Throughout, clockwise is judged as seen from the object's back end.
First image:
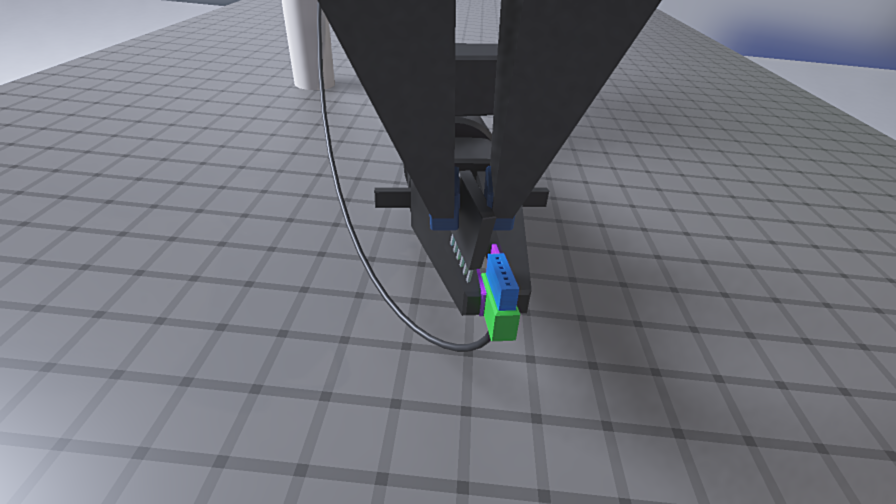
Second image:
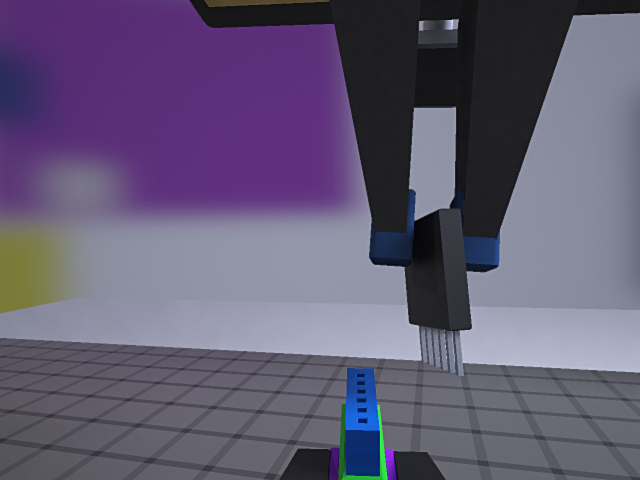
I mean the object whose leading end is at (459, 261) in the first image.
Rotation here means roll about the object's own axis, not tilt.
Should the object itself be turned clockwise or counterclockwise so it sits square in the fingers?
clockwise
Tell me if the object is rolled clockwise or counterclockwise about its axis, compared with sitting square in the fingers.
counterclockwise
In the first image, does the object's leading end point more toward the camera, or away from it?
away
